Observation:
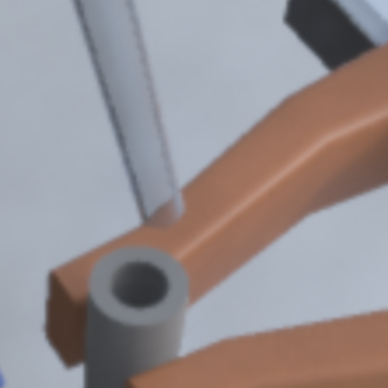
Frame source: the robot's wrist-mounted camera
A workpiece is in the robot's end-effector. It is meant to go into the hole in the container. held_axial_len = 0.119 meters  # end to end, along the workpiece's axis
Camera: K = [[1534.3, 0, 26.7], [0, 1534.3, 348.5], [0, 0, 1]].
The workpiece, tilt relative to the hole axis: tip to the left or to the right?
Right
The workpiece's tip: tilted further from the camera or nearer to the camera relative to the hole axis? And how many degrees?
19° further
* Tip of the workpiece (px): [160, 208]
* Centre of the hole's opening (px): [139, 284]
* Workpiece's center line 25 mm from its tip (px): [141, 136]
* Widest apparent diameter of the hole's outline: 60 px
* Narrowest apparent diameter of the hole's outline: 47 px
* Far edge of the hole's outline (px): [141, 261]
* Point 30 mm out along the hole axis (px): [151, 155]
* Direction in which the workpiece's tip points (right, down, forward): [0.19, 0.29, 0.94]
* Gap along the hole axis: 19.9 mm
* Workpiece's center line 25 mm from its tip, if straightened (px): [174, 85]
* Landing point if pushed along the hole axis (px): [152, 290]
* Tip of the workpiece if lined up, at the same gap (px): [147, 201]
